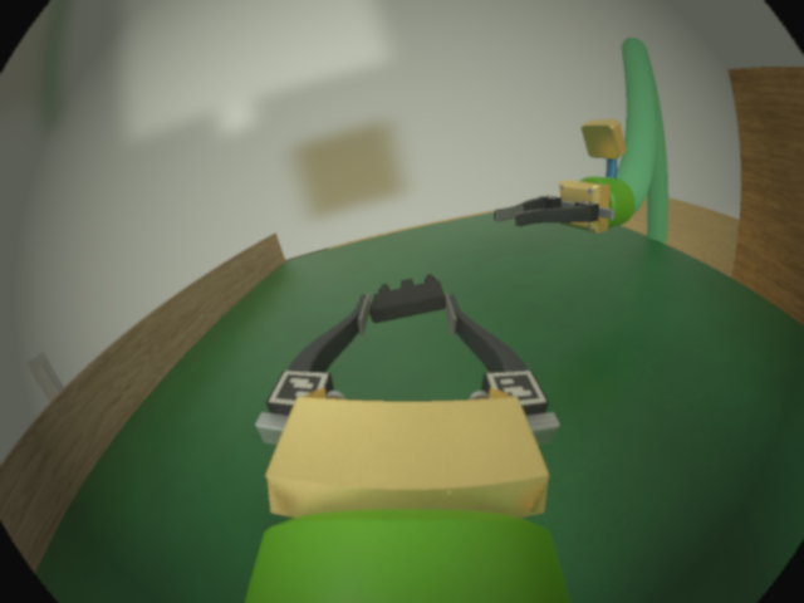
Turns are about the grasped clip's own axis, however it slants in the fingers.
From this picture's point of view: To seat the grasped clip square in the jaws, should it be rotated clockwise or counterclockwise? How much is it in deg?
13° clockwise
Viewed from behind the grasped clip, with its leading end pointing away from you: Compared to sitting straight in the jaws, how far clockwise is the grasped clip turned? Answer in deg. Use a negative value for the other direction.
-13
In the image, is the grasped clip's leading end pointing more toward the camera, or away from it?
away
